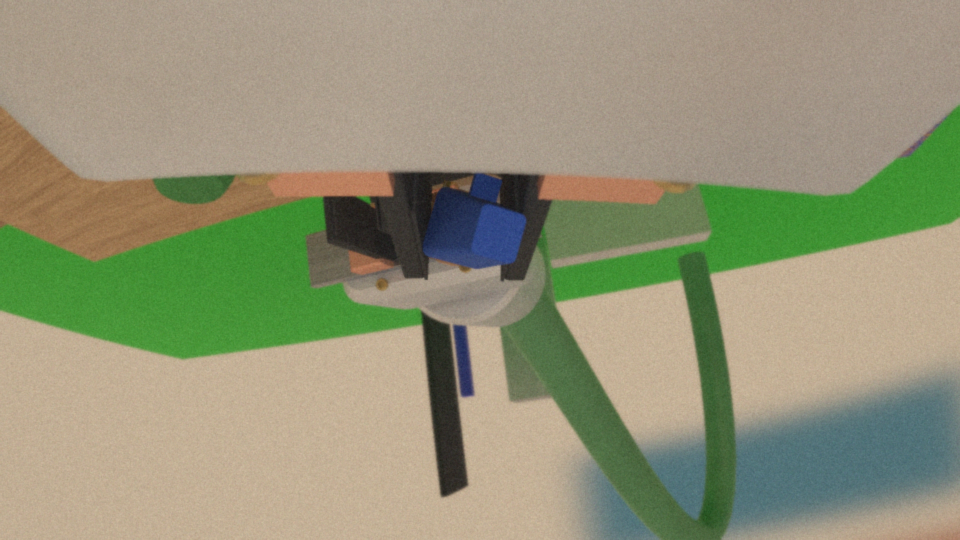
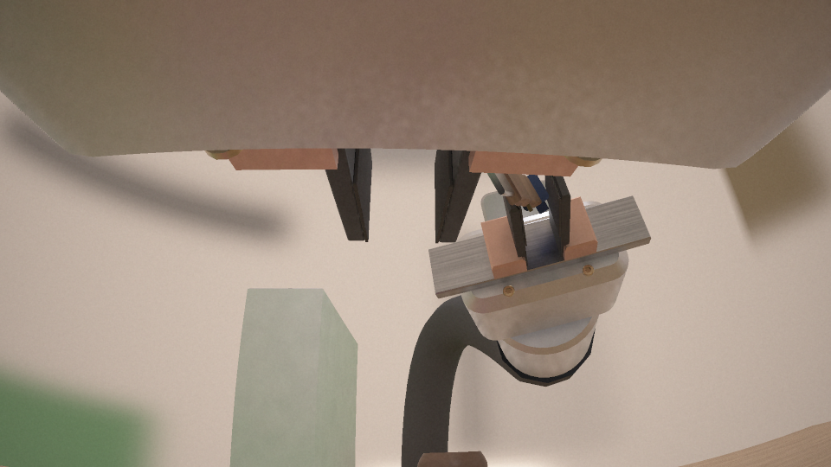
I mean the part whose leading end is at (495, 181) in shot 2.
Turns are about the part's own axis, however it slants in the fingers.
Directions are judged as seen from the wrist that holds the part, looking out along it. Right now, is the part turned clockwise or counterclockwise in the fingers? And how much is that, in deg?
15 degrees clockwise

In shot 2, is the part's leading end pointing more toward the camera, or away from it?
toward
